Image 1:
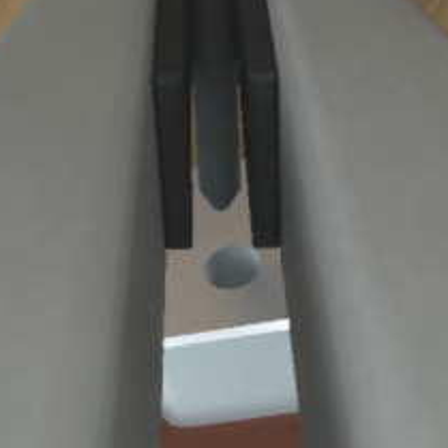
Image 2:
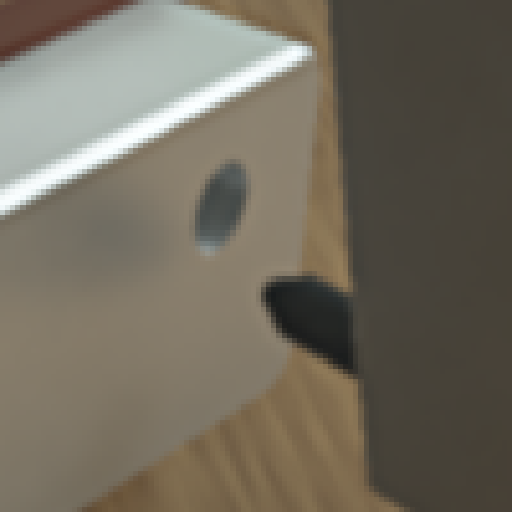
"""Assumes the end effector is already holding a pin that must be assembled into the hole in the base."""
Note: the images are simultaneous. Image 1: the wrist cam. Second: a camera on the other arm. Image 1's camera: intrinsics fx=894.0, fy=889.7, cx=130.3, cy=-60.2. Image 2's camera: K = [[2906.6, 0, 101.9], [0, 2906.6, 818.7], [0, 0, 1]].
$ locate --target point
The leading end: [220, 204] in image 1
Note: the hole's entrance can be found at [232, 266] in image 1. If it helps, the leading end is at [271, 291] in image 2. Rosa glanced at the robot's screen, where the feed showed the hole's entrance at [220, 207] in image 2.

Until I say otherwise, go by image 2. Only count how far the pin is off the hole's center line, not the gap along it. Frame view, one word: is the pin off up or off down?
down
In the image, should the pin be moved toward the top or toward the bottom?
Top
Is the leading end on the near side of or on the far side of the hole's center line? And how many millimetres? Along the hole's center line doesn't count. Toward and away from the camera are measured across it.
2 mm to the far side
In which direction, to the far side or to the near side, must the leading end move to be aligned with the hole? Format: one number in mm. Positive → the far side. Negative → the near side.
-2
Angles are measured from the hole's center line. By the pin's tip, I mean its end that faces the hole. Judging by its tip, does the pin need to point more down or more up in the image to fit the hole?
down
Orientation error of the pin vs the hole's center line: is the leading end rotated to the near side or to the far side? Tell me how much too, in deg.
10° to the far side
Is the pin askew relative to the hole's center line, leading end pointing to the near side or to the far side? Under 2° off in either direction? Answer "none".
far side
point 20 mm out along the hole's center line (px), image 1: [188, 132]
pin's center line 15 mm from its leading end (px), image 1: [215, 102]
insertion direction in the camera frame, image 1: [0.28, 0.88, 0.39]
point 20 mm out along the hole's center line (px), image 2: [454, 296]
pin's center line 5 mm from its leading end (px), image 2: [319, 317]
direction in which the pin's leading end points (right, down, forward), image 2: [-0.66, -0.49, 0.57]
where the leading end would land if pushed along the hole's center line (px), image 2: [215, 269]
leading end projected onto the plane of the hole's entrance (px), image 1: [230, 236]
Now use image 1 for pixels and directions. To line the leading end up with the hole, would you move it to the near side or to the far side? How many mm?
5 mm to the near side
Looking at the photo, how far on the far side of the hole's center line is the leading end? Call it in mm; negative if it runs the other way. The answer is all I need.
5
